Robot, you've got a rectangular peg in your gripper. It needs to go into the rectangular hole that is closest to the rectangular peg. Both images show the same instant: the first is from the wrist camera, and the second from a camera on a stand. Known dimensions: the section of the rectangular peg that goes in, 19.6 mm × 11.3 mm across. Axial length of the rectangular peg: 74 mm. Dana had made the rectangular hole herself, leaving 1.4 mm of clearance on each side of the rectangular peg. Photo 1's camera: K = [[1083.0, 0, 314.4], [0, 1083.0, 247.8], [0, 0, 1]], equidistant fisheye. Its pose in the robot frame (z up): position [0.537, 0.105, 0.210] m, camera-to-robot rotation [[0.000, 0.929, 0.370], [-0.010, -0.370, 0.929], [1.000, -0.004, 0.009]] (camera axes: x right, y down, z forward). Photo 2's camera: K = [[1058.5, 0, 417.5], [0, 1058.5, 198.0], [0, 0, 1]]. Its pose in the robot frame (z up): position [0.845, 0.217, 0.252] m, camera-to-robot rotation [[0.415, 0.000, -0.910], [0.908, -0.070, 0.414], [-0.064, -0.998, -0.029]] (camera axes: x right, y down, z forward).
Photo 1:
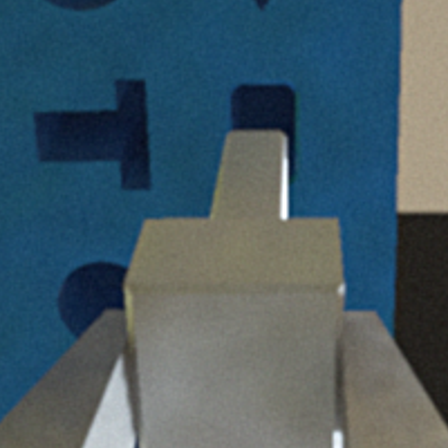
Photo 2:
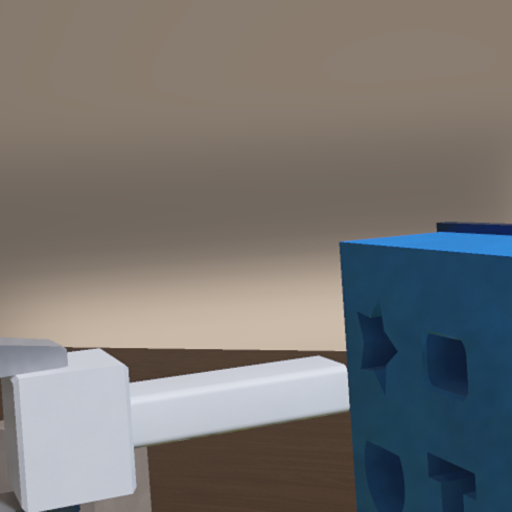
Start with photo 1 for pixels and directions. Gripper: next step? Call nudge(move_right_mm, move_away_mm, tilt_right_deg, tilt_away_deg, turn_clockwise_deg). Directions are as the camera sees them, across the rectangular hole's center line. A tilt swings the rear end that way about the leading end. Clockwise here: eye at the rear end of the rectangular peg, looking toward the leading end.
nudge(0.4, 0.9, 0, 0, 0)
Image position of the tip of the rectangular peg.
[256, 179]
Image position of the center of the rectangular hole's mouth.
[263, 134]
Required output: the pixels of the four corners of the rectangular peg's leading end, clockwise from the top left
[225, 130], [285, 130], [286, 226], [228, 226]
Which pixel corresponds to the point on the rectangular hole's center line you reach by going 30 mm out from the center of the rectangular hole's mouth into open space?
[258, 182]
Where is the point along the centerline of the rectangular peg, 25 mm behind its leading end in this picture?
[251, 231]
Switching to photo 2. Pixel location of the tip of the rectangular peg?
[332, 383]
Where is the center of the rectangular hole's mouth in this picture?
[443, 364]
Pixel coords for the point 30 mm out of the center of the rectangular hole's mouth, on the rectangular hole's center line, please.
[335, 382]
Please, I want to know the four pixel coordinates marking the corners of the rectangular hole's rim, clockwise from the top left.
[422, 332], [463, 342], [467, 399], [425, 385]
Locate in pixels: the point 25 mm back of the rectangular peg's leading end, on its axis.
[233, 398]
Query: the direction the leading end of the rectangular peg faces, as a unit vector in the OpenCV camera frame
[0.89, -0.07, 0.45]
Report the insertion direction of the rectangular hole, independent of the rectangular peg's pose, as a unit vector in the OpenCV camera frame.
[0.89, -0.07, 0.45]
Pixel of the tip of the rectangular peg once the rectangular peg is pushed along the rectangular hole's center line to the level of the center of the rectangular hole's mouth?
[442, 365]
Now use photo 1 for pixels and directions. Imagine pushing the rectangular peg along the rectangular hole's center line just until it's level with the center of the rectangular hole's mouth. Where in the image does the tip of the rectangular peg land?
[262, 130]
